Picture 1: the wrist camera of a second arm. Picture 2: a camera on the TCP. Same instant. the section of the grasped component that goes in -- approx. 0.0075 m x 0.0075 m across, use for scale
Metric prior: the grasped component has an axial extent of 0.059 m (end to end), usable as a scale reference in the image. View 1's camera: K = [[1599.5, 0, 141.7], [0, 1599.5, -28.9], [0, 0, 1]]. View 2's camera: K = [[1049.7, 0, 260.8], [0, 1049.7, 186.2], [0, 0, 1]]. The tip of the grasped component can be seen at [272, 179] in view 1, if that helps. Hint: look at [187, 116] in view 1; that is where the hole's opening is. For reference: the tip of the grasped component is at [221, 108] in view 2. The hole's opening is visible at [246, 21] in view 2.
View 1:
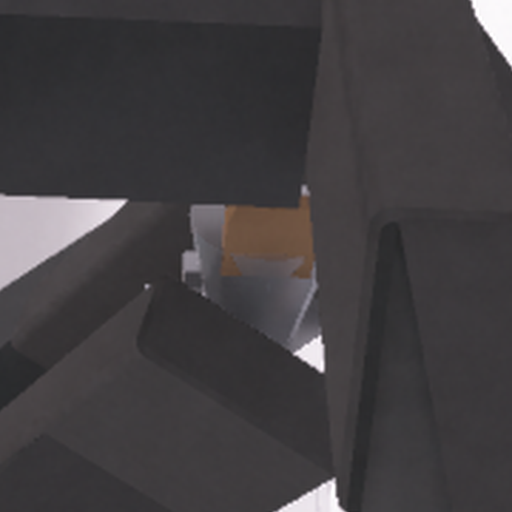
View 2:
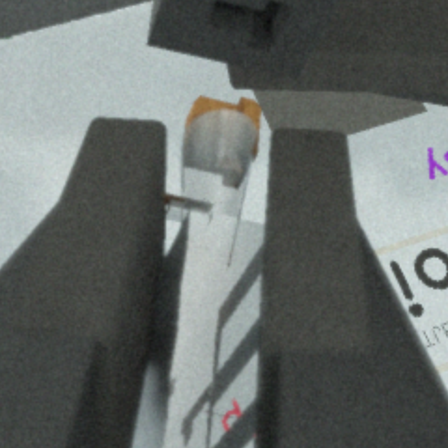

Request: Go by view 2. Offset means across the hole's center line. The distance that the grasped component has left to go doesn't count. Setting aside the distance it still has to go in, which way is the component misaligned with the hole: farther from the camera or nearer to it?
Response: Farther

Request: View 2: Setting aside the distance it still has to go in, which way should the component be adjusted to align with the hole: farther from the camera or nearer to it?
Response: Nearer

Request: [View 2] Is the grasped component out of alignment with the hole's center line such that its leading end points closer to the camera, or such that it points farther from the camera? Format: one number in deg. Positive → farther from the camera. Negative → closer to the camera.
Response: 1
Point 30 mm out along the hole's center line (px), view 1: [174, 344]
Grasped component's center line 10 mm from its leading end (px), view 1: [262, 255]
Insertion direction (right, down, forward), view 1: [0.02, -0.75, -0.66]
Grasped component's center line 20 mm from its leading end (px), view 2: [206, 257]
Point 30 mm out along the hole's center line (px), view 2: [229, 249]
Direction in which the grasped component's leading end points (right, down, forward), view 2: [0.06, -0.83, 0.56]
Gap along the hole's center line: 0.75 cm
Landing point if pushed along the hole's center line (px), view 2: [226, 58]
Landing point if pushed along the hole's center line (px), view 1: [279, 115]

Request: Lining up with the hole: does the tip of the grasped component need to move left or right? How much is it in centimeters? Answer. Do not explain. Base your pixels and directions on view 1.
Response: 0.72 cm left

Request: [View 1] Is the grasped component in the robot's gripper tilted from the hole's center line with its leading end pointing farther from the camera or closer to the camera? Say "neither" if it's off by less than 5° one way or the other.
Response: neither
